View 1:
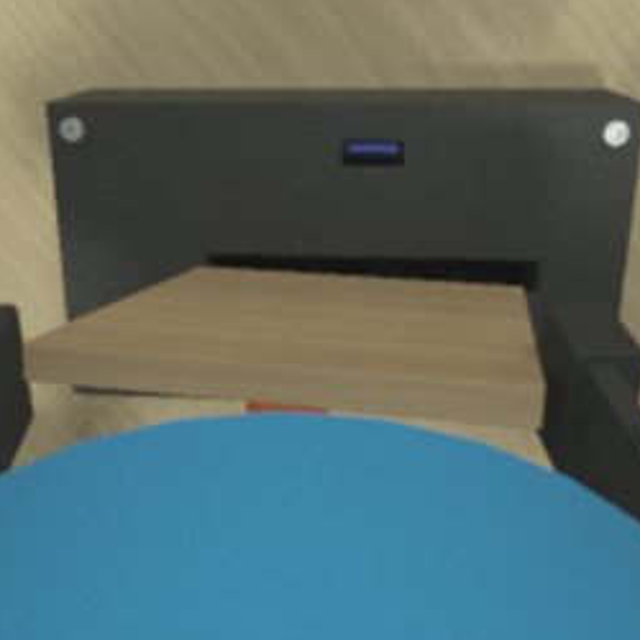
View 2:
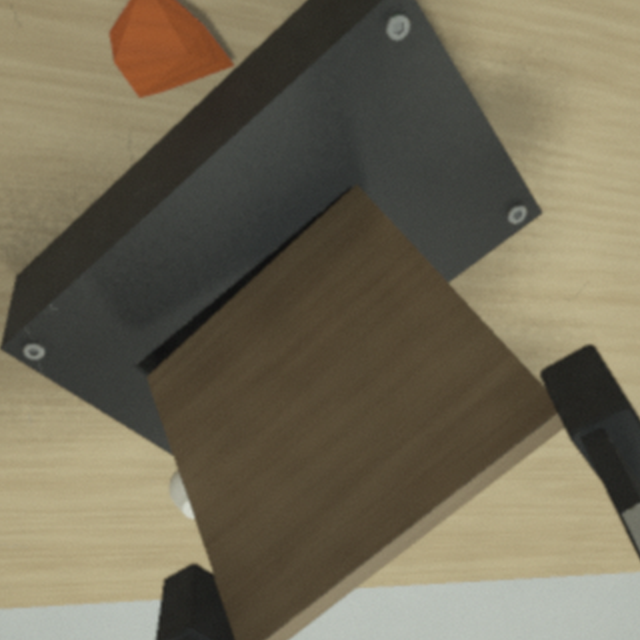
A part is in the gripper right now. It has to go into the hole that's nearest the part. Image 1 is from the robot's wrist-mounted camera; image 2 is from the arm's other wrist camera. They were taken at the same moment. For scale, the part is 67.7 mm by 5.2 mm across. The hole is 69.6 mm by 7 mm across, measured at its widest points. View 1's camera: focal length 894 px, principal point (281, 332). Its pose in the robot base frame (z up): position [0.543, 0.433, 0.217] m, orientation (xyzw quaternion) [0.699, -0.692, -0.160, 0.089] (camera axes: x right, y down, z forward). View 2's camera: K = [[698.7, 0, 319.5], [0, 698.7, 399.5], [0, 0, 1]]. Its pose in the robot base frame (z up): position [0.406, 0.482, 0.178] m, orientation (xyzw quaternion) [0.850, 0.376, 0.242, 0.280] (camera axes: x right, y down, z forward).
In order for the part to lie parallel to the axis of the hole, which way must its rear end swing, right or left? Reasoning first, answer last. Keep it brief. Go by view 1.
Leading end at (353, 289)
50 mm back along its center line: (307, 339)
If it were straight, that would be at (345, 384)
The difference has a component of 40.6 px left
At about 6.43 px/mm, that's 40.6 / 6.43 = 6.3 mm
Its rear end leans asin(6.3 / 50) = 7° that way, so its leading end points right
Answer: Right
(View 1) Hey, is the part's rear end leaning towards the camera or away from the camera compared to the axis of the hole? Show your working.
Leading end at (353, 289)
50 mm back along its center line: (307, 339)
If it were straight, that would be at (345, 384)
The difference has a component of 40.7 px towards the camera
At about 5.95 px/mm, that's 40.7 / 5.95 = 6.8 mm
Its rear end leans asin(6.8 / 50) = 8° that way, so its leading end points away from the camera
Answer: Towards
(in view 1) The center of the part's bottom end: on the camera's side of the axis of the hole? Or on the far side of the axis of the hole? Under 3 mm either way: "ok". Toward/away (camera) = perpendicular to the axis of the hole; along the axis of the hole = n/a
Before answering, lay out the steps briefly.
View 1: leading end at (353, 289), hole at (369, 275)
View 2: leading end at (254, 290), hole at (246, 292)
Let g be the gap along the axis, d the offset away from view 1's camera, and s the offset to the right in view 1
s ≈ -3.1 mm
In view 1 it looks 2.9 mm out along the axis: 0.28 g + 0.96 d + 0.03 s = 2.9
In view 2 it looks 0.0 mm out along the axis: 0.55 g - 0.73 d + 0.4 s = 0.0
Solving: g = 4.6 mm, d = 1.8 mm
Answer: ok
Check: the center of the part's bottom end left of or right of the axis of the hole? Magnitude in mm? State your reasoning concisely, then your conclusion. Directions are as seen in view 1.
Leading end at (353, 289), hole at (369, 275)
Gap along the axis ≈ 4.6 mm
Pushed straight in, it lands at (354, 282)
Its miss has a component of 14.8 px left
Scale that way ≈ 4.72 px/mm
Offset = 14.8 / 4.72 = 3.1 mm
Answer: Left, 3.1 mm
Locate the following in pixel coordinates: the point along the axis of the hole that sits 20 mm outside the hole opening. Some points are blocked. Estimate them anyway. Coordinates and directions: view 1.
(368, 305)
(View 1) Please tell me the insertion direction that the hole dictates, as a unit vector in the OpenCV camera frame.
[0.10, -0.34, 0.93]
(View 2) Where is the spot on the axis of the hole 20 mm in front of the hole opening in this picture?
(257, 340)
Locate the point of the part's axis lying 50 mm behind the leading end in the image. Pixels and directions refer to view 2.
(336, 434)
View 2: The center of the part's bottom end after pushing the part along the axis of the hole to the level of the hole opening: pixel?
(251, 279)
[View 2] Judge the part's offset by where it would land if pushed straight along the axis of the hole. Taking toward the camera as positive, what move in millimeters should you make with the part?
-3.1 mm
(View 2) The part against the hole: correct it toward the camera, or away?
away
